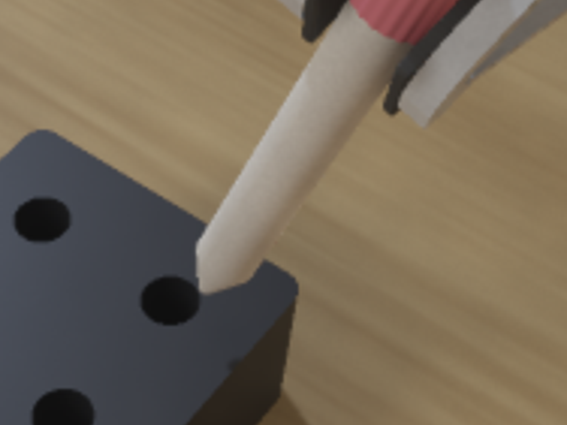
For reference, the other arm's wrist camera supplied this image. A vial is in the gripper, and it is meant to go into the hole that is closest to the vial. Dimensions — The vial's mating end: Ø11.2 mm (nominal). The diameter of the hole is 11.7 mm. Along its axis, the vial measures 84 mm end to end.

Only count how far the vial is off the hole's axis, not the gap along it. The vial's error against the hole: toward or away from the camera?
Toward

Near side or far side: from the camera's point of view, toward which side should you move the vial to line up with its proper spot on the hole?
Far side

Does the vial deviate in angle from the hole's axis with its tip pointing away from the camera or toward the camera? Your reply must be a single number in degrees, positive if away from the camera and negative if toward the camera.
1

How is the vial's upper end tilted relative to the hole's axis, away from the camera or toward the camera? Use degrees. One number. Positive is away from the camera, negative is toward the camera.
-1

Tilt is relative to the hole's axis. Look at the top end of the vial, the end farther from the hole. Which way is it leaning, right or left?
Right

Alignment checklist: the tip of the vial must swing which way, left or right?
right
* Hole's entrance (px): (170, 300)
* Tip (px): (206, 288)
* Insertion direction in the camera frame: [0.01, 0.47, 0.88]
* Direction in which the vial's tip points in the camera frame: [-0.31, 0.42, 0.85]
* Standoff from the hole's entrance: 11 mm
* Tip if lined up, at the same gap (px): (170, 267)
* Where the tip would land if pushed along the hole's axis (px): (204, 320)
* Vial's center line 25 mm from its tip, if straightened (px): (211, 199)
